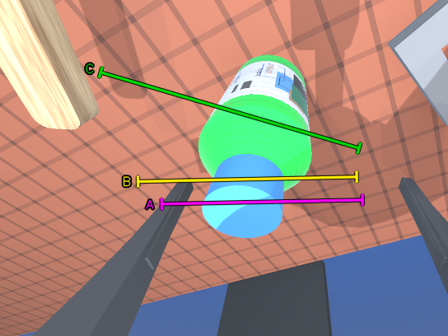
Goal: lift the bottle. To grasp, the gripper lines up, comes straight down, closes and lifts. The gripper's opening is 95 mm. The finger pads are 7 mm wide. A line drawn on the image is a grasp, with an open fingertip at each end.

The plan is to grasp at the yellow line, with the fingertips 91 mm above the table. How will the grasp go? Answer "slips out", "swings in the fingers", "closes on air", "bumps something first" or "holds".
holds
